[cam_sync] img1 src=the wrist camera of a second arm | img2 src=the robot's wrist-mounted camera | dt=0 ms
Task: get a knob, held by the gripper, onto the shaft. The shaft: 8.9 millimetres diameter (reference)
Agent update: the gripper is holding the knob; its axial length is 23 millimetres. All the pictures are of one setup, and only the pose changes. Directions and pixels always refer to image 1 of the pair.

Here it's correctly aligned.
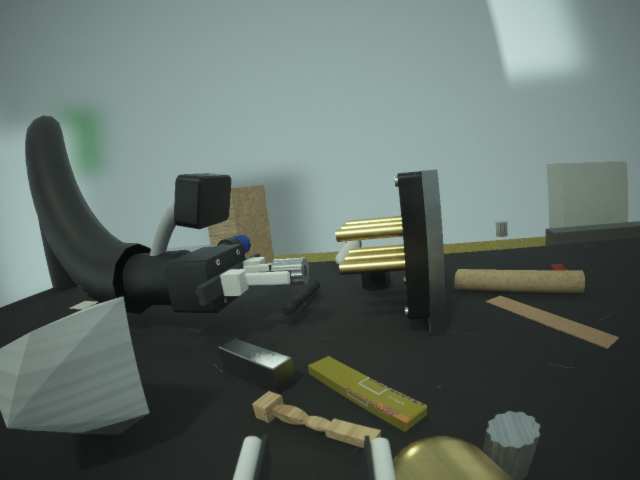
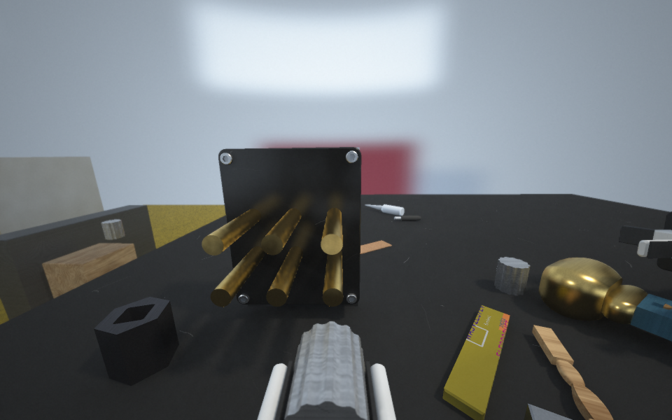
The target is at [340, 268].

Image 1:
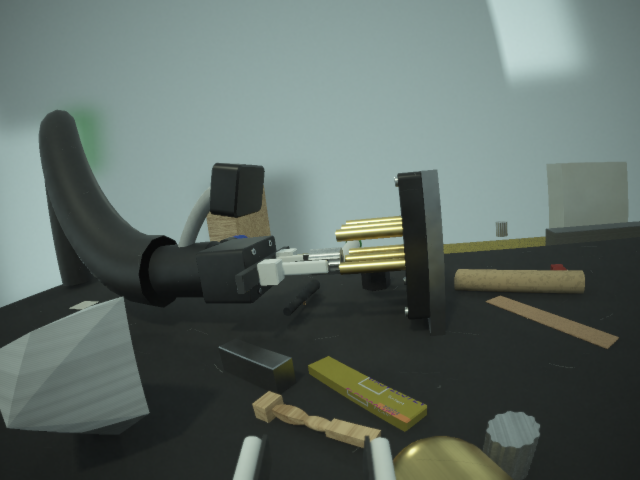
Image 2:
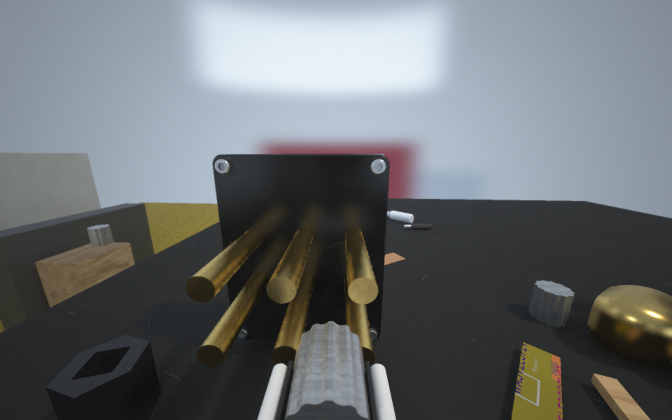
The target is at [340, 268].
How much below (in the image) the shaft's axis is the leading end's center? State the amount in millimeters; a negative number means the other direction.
-6.1

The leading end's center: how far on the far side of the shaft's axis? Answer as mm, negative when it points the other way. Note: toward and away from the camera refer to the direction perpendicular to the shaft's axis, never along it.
8.8
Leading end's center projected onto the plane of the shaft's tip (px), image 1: [342, 260]

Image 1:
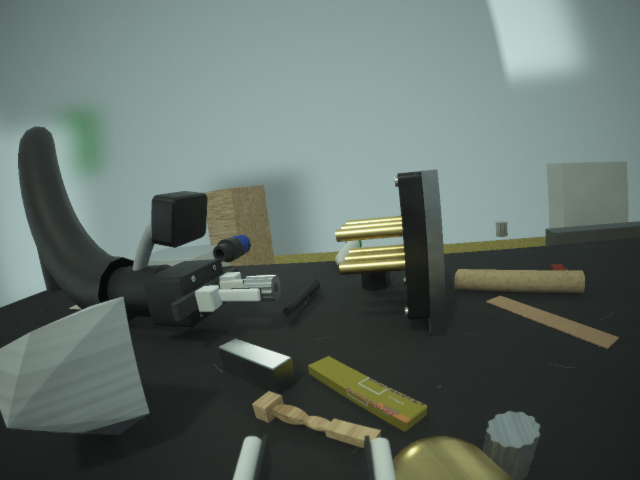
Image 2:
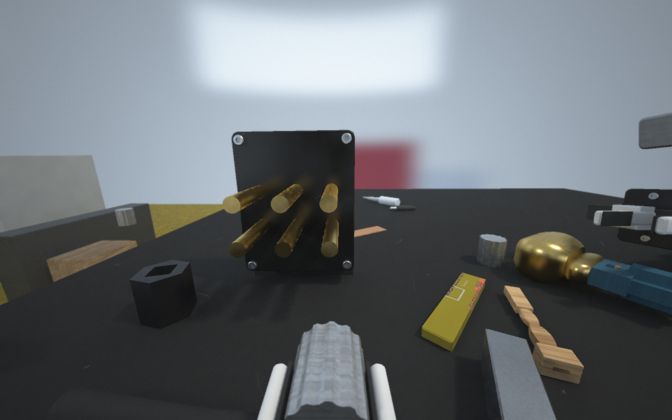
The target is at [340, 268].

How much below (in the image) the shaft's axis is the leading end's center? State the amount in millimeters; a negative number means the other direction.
11.7

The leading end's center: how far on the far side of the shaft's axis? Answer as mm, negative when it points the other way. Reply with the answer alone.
1.1
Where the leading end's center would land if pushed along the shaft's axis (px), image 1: [342, 284]

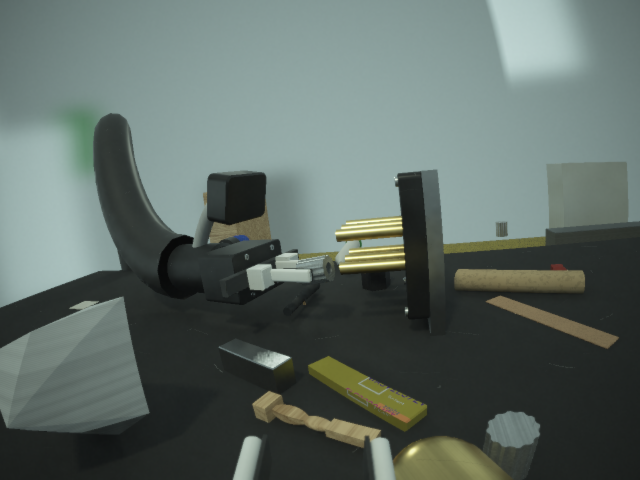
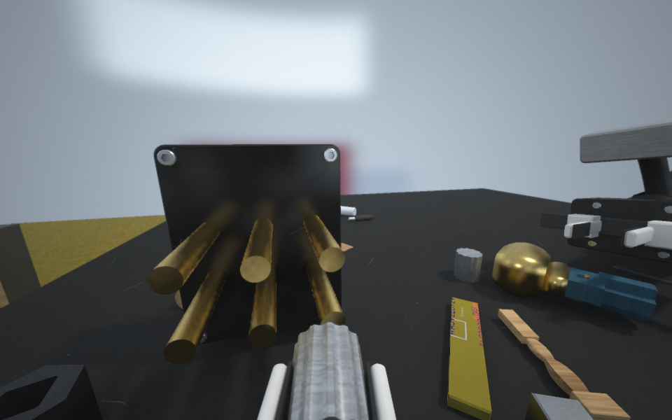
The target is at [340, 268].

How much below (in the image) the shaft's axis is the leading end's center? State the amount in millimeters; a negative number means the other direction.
-0.9

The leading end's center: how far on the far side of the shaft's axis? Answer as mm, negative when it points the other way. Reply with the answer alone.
4.2
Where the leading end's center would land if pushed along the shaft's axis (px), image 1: [341, 267]

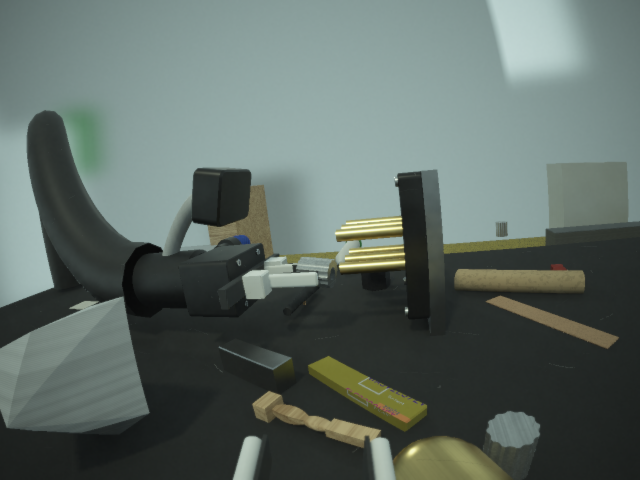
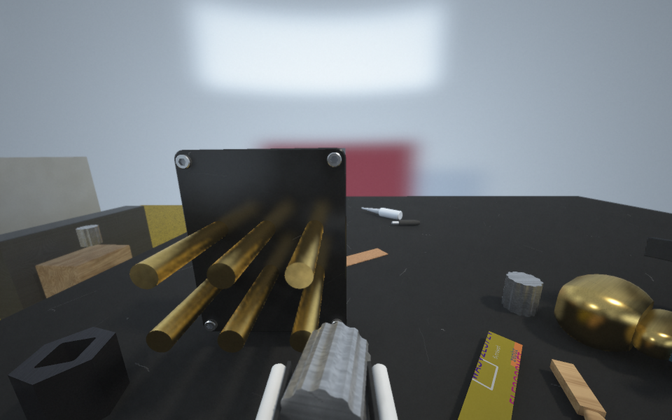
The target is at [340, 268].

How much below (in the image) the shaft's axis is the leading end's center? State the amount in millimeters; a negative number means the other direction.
3.1

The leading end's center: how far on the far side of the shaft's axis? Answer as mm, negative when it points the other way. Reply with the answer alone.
-11.4
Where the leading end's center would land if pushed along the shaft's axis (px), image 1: [338, 273]
